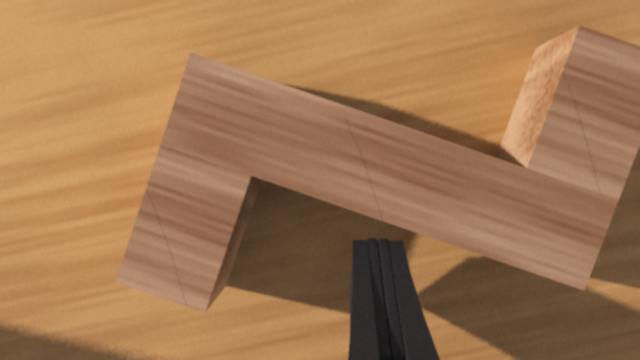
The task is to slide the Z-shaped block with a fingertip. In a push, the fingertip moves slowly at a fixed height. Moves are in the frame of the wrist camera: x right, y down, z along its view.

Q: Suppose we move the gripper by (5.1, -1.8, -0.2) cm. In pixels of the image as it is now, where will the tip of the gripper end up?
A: (621, 180)

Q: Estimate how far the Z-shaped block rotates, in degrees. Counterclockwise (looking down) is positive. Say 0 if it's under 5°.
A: 22

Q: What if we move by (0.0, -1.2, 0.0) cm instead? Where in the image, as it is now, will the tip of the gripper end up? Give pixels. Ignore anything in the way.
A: (374, 210)

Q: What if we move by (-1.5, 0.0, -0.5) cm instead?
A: (302, 272)

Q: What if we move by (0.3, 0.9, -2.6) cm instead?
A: (408, 350)
